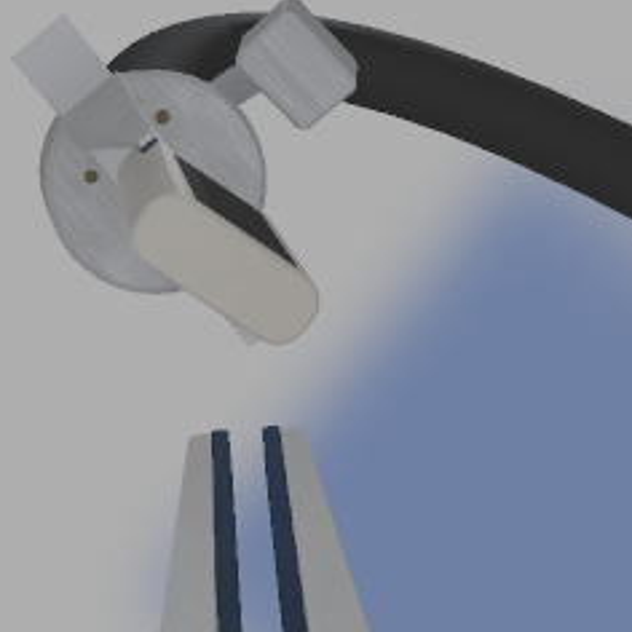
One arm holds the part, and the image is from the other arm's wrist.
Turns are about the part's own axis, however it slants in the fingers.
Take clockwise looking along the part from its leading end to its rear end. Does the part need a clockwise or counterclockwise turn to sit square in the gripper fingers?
clockwise
